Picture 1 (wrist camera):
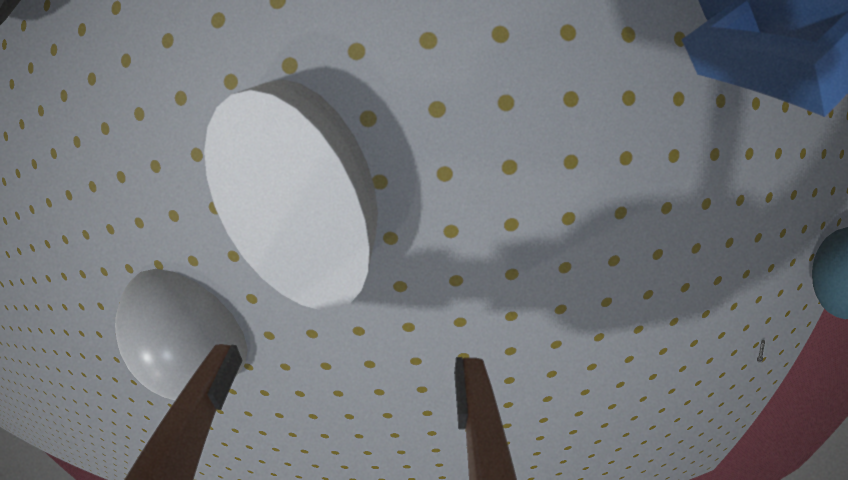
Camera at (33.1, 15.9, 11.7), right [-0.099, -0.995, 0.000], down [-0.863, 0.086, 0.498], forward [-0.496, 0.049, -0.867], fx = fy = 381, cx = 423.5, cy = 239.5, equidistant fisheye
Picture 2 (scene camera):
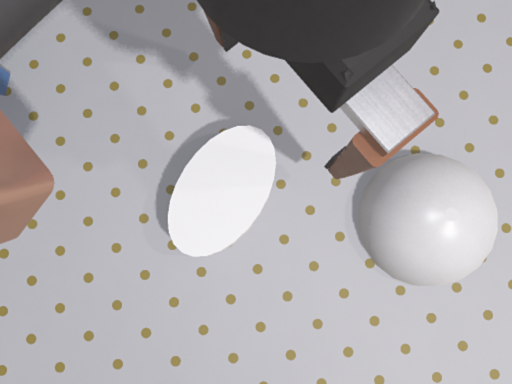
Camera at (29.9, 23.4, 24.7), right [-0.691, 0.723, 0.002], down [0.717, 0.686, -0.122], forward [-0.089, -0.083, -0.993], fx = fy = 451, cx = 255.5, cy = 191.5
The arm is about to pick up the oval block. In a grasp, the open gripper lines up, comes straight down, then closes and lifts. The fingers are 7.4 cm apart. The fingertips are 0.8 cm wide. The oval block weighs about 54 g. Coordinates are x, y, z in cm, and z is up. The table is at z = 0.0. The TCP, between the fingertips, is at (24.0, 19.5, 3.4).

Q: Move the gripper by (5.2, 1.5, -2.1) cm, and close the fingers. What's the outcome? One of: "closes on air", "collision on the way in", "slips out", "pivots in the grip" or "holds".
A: holds

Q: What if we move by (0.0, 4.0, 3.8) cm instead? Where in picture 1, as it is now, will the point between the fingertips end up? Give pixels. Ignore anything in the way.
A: (200, 447)

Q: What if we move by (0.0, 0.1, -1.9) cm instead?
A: (347, 323)

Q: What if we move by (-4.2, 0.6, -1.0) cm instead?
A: (355, 409)

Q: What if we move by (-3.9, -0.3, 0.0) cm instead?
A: (372, 424)

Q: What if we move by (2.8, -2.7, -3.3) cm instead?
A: (416, 232)

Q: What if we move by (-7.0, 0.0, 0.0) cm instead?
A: (379, 459)
